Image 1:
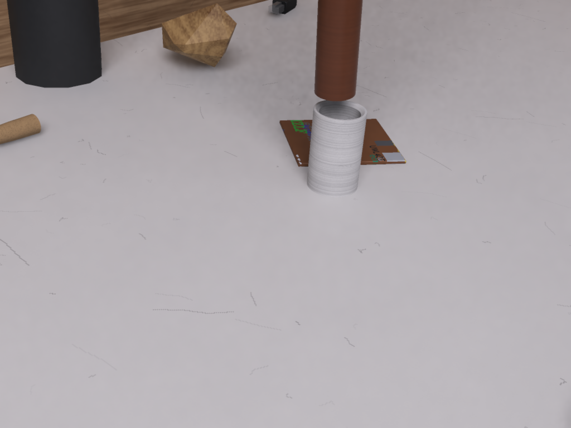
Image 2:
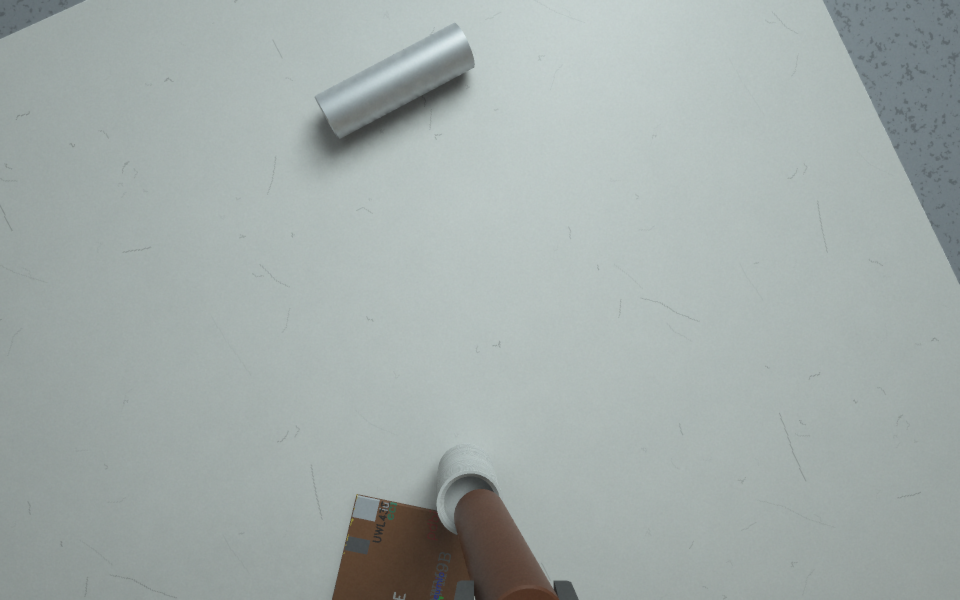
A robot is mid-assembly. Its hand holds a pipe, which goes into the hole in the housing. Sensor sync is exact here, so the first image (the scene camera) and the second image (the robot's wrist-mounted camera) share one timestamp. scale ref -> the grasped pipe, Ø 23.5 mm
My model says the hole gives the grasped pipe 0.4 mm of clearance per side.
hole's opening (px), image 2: (470,503)
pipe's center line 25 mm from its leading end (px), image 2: (488,536)
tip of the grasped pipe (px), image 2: (480,515)
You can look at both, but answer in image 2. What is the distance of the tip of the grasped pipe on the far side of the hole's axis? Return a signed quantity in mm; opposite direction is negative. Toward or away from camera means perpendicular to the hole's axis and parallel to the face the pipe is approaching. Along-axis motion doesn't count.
2.0
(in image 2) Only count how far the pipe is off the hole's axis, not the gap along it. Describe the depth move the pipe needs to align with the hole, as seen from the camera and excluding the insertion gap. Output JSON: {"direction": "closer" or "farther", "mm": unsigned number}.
{"direction": "closer", "mm": 2.0}
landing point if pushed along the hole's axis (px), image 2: (478,506)
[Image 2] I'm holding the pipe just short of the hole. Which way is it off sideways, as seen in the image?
Right.
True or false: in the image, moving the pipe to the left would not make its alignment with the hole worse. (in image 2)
True
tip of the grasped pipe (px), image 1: (334,92)
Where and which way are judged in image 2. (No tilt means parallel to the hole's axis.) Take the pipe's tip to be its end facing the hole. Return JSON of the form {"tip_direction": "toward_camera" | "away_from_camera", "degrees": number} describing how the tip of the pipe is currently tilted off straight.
{"tip_direction": "away_from_camera", "degrees": 2}
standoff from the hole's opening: 10.7 mm
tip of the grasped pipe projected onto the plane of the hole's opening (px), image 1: (333,109)
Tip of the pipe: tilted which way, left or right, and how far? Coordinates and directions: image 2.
5° to the left
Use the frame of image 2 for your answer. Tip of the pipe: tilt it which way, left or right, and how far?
5° to the right
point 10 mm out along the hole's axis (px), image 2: (471,512)
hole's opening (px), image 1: (340,109)
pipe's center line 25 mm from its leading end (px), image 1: (337,50)
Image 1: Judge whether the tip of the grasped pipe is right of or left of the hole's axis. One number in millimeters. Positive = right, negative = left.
-4.1
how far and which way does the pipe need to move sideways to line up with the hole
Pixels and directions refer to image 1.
4.1 mm right
